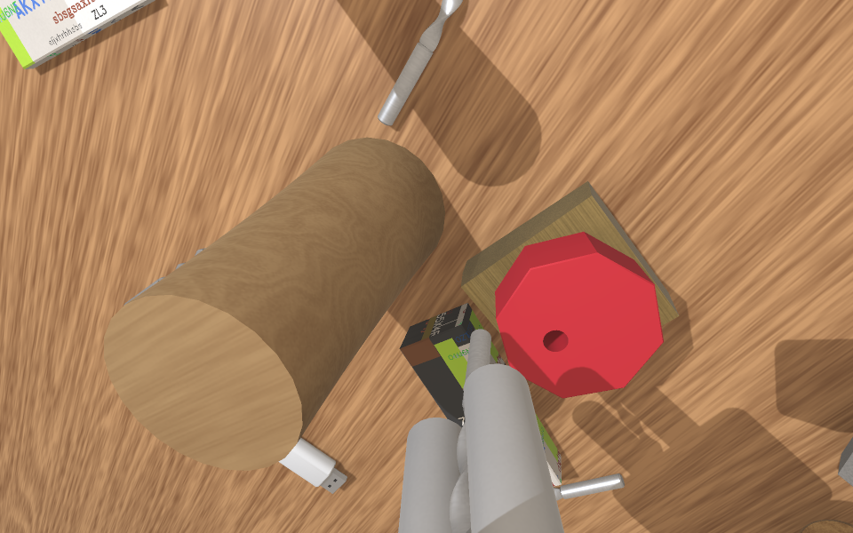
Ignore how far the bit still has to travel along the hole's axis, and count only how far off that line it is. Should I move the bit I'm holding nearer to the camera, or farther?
I should move it farther.

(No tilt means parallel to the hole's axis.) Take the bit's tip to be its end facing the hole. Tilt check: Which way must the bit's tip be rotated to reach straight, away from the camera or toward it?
The tip must be rotated 6° away from the camera.

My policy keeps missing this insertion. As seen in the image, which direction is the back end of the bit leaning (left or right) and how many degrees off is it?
Left, 3 degrees

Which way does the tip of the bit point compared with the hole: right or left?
Right

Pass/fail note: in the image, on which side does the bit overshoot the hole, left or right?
Left

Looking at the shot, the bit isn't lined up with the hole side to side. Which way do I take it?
Right

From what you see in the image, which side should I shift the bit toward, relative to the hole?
The right
